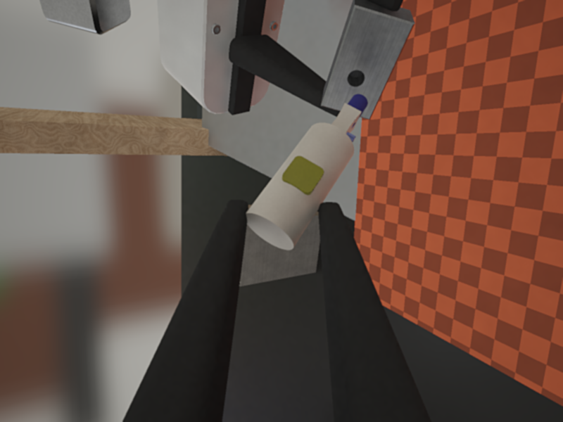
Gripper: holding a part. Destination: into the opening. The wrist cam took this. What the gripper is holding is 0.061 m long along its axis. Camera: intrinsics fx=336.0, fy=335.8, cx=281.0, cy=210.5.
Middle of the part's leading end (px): x=360, y=100
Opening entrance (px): x=356, y=78
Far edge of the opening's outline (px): x=355, y=86
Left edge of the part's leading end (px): x=352, y=99
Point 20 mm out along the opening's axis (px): x=355, y=103
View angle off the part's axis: 45 degrees
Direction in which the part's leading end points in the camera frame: [0.53, -0.75, 0.39]
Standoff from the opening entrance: 11.6 mm
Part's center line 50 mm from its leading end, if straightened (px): x=360, y=192
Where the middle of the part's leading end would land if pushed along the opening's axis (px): x=360, y=86
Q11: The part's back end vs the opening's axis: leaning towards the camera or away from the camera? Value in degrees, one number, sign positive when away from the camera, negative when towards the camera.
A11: 13
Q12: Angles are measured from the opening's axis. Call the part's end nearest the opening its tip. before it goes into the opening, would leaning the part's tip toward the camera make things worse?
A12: yes
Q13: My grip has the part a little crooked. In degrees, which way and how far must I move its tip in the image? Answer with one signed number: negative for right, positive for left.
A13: 25°
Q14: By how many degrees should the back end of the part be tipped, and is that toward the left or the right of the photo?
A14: 25°, toward the right.
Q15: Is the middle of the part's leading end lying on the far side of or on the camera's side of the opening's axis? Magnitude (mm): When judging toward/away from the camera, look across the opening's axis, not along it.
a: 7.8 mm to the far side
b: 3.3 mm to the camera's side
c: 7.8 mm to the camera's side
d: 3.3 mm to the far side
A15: d
